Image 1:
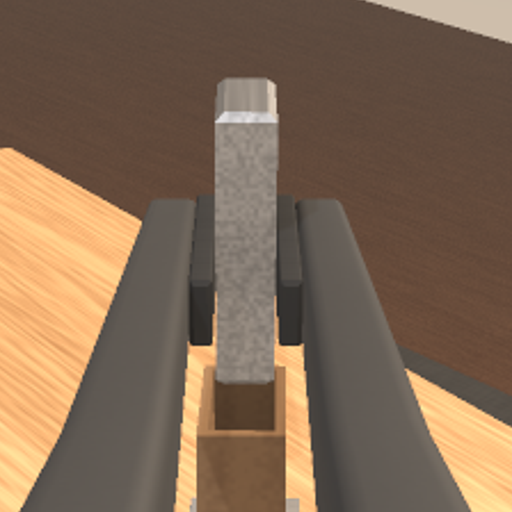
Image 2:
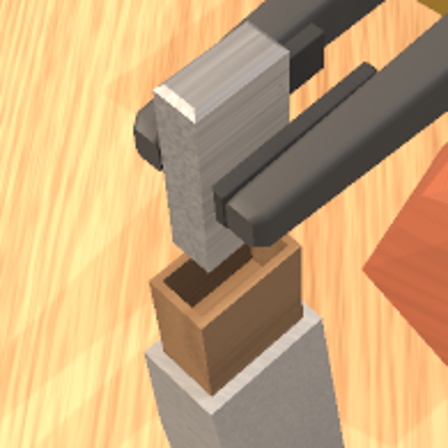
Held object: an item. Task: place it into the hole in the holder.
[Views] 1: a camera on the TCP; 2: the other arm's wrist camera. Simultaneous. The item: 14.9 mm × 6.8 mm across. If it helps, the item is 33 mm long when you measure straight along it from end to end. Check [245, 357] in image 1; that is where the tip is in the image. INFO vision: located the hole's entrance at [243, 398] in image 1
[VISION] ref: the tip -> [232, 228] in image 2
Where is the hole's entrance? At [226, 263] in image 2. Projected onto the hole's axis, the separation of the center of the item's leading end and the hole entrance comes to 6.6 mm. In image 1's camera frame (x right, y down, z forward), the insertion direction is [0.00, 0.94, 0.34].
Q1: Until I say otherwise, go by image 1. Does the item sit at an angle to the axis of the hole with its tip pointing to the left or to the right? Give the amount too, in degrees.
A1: 0°
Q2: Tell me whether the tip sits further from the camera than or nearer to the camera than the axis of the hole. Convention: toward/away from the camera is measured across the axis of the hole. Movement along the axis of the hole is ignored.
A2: nearer
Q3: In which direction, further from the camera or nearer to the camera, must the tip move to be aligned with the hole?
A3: further
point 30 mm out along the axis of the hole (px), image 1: [242, 168]
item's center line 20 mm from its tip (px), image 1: [245, 203]
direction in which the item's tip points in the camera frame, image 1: [-0.01, 0.93, 0.37]
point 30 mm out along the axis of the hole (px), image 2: [211, 132]
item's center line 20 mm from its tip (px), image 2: [226, 136]
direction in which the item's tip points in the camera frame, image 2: [-0.06, 0.54, 0.84]
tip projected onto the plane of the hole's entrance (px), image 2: [234, 253]
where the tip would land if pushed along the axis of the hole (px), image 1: [245, 405]
